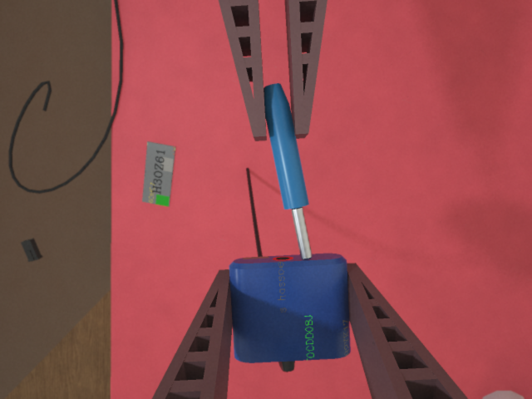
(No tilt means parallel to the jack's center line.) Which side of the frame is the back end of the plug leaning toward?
Left
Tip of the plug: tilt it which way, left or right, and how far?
8° to the left
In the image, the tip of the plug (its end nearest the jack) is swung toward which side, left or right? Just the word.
right
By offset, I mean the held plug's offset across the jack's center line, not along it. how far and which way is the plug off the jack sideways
8 mm right
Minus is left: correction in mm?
-8 mm
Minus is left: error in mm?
8 mm
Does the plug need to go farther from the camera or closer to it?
Farther from the camera, by 3 mm.
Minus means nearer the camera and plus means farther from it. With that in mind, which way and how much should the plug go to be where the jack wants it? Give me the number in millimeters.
+3 mm
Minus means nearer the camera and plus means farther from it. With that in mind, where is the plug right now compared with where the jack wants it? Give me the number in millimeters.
-3 mm
